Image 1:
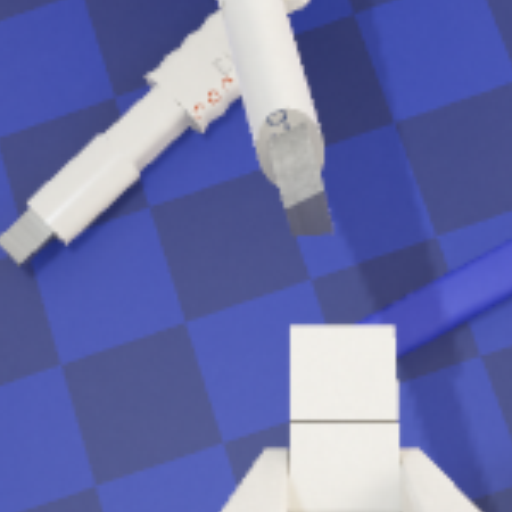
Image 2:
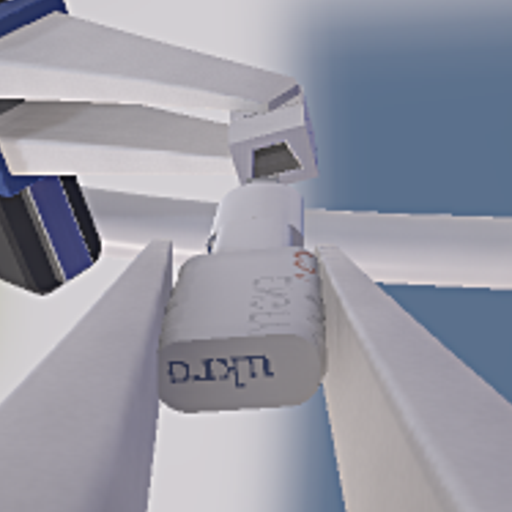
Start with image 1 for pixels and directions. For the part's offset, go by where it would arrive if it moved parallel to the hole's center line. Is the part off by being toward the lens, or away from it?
Toward the lens, 1 mm.
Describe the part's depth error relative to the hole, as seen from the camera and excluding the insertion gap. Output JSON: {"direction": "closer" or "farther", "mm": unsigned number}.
{"direction": "closer", "mm": 1}
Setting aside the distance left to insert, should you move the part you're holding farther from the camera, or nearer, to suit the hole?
Farther
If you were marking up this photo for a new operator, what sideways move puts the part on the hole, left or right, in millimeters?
Right, 4 mm
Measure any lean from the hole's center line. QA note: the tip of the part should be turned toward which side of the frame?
Left
